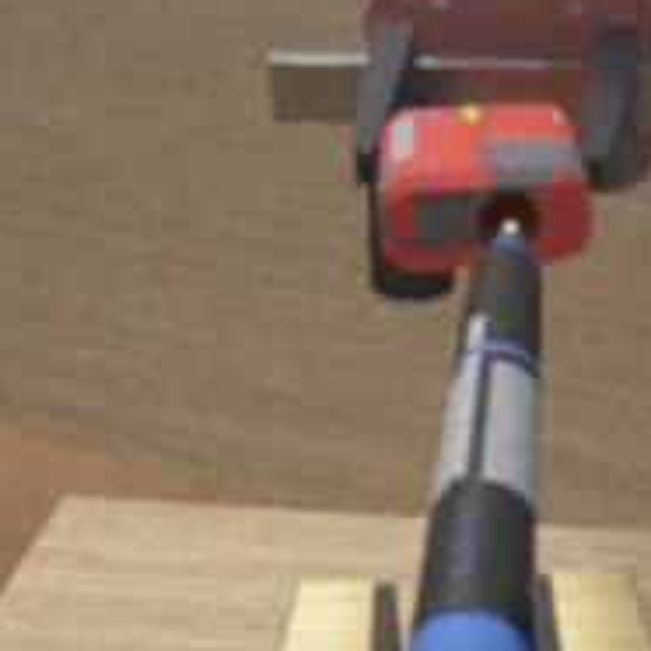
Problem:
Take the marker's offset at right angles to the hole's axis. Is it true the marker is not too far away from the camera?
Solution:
Yes
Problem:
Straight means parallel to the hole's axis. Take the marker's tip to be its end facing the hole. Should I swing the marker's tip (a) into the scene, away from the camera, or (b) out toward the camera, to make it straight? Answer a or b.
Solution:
b
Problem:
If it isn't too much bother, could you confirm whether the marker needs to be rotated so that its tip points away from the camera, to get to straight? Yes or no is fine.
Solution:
No
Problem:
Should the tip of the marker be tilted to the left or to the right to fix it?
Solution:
The tip should be tilted to the left.
